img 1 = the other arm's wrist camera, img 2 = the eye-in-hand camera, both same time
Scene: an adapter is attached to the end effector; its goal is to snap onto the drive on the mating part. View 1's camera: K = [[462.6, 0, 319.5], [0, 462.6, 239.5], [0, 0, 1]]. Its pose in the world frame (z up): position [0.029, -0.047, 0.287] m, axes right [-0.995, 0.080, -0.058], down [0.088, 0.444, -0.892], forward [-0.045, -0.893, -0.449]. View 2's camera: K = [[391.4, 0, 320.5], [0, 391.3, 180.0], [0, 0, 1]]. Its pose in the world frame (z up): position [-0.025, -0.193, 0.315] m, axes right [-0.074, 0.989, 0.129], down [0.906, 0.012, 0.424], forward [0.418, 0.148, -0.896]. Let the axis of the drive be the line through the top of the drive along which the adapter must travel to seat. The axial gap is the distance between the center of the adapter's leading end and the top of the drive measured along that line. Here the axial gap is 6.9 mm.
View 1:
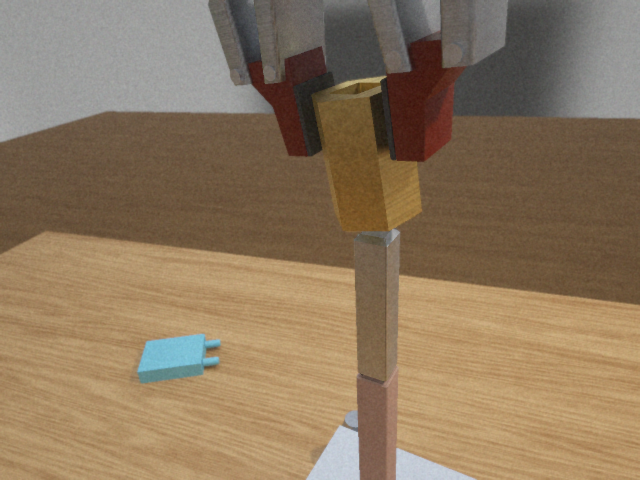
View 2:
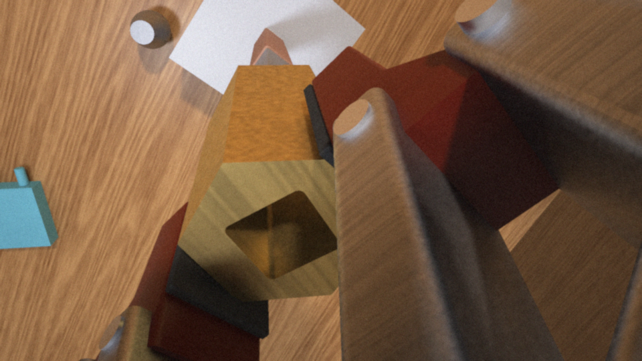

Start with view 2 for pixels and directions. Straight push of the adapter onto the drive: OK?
No. Tilt the adapter's back end 8° nearer to the camera, pivoting on its leading end. Turn it 23° anticlockwise, as seen from its back end. Then push it straight on.
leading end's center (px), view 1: (376, 212)
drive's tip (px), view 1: (377, 230)
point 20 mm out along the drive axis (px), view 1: (376, 175)
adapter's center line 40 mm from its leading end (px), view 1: (358, 94)
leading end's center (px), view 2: (275, 120)
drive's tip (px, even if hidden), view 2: (274, 112)
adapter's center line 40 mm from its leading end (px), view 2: (284, 230)
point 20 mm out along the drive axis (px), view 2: (277, 138)
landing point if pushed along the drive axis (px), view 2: (275, 112)
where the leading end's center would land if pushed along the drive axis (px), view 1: (376, 231)

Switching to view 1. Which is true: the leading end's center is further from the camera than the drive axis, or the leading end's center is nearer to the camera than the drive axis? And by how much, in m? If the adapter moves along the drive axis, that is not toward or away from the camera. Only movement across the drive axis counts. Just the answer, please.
0.000 m

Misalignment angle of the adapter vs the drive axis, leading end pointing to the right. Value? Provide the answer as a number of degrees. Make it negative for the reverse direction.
8
